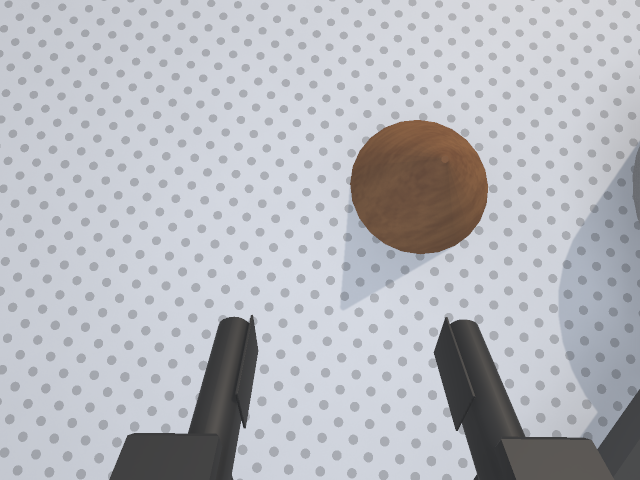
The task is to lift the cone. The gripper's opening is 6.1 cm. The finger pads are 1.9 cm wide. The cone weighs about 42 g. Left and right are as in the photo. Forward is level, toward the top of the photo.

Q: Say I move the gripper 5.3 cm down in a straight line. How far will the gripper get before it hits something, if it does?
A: All the way
